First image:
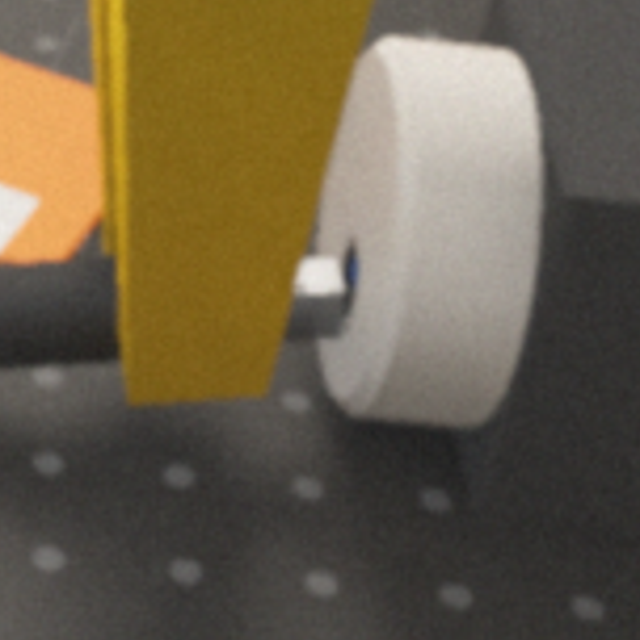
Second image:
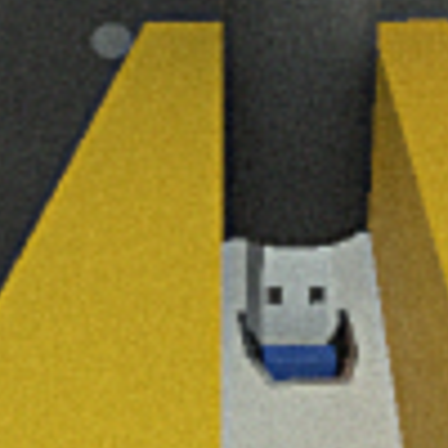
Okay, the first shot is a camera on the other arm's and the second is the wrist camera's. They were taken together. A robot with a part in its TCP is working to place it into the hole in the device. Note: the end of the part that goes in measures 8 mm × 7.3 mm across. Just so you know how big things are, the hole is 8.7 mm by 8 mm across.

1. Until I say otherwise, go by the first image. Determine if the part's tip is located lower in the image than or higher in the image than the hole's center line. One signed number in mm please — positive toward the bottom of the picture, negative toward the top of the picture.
2
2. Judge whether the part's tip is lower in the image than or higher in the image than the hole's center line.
Lower
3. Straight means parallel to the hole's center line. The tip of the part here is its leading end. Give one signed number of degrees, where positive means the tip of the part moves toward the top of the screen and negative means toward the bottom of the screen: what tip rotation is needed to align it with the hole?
-9
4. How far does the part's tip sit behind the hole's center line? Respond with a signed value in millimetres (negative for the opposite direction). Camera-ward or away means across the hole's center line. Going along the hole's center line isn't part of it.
1
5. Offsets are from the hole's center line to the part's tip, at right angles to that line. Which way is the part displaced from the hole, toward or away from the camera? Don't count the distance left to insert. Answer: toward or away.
away
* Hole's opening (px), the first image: (349, 278)
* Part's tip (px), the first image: (338, 294)
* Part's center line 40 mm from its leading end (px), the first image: (22, 314)
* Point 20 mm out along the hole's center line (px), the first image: (193, 262)
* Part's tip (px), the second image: (292, 322)
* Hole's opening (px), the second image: (300, 347)
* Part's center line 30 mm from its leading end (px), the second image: (300, 22)
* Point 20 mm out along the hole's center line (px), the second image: (335, 174)
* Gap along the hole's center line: 1 mm
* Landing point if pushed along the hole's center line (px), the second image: (290, 329)
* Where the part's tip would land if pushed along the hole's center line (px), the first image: (346, 295)
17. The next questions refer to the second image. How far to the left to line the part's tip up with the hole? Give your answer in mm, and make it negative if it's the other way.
-1
